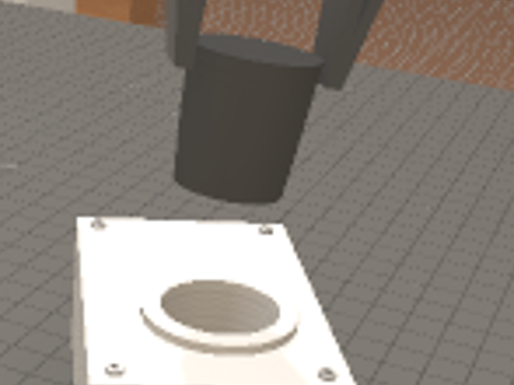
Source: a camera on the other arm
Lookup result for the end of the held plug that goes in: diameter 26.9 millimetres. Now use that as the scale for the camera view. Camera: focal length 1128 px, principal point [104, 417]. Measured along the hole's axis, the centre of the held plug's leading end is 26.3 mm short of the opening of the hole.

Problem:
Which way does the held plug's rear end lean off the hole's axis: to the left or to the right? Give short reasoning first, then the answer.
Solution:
Bottom at [227, 185]
20 mm back along its center line: [246, 95]
If it were straight, that would be at [238, 96]
The difference has a component of 8.0 px to the right
At about 4.73 px/mm, that's 8.0 / 4.73 = 1.7 mm
Its rear end leans asin(1.7 / 20) = 5° that way, so its bottom points to the left
So: right
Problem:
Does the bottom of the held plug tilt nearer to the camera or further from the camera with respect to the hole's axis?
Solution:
nearer
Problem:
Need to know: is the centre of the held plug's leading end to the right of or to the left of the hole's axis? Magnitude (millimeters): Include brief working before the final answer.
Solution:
Bottom at [227, 185], hole at [220, 306]
Gap along the axis ≈ 26.3 mm
Pushed straight in, it lands at [214, 293]
Its miss has a component of 7.0 px to the left
Scale that way ≈ 4.34 px/mm
Offset = 7.0 / 4.34 = 1.6 mm
So: left, 1.6 mm
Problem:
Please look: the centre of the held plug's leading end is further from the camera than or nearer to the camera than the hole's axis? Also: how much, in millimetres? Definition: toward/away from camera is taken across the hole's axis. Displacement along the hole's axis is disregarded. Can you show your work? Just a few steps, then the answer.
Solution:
Bottom at [227, 185], hole at [220, 306]
Gap along the axis ≈ 26.3 mm
Pushed straight in, it lands at [214, 293]
Its miss has a component of 12.5 px further from the camera
Scale that way ≈ 1.91 px/mm
Offset = 12.5 / 1.91 = 6.5 mm
So: further, 6.5 mm
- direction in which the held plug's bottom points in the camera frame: [-0.15, 0.87, 0.47]
